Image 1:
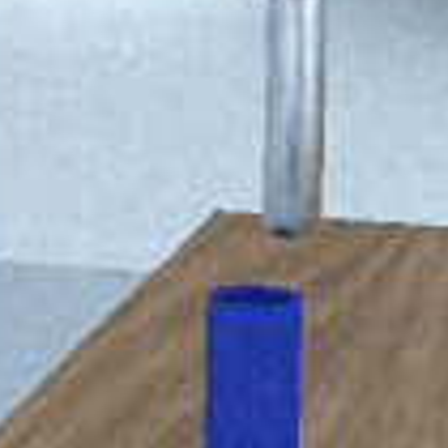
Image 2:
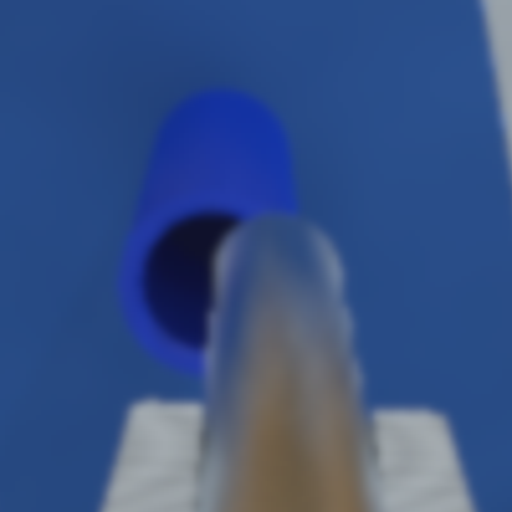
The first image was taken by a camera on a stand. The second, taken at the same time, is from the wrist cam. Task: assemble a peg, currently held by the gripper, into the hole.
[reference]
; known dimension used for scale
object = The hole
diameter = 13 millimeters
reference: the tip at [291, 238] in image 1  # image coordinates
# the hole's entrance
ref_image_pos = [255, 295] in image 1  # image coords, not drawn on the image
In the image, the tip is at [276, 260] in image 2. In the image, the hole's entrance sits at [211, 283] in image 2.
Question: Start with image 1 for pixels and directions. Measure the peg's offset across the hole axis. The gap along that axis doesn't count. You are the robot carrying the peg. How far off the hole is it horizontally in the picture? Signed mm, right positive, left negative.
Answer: +6 mm
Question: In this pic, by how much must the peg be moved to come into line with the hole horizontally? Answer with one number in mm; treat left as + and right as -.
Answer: +6 mm
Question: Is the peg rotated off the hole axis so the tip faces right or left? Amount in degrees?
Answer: 0°
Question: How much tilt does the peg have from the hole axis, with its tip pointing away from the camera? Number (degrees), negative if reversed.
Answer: 0
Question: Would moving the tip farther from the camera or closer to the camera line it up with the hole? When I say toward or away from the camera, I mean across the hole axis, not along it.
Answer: farther
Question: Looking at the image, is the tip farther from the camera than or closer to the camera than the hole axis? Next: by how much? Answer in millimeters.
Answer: 5 mm closer
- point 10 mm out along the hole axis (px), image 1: [256, 240]
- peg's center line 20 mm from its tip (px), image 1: [294, 126]
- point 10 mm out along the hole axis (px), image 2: [209, 314]
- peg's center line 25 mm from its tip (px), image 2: [281, 348]
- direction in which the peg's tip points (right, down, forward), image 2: [0.00, 0.00, 1.00]
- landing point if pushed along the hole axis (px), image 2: [274, 229]
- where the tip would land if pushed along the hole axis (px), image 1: [289, 303]
